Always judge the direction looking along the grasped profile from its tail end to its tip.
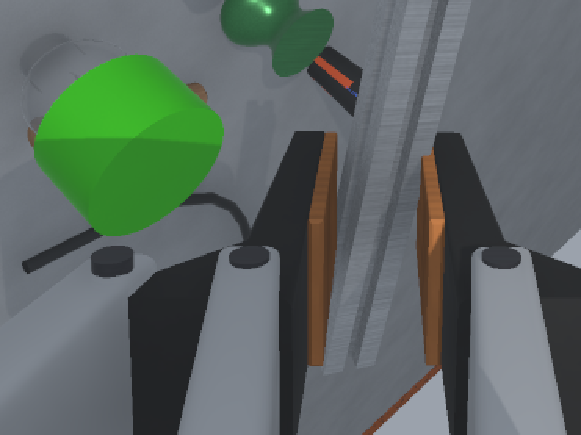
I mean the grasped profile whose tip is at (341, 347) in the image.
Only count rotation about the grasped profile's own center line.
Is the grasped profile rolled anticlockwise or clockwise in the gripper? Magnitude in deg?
Anticlockwise, 19°
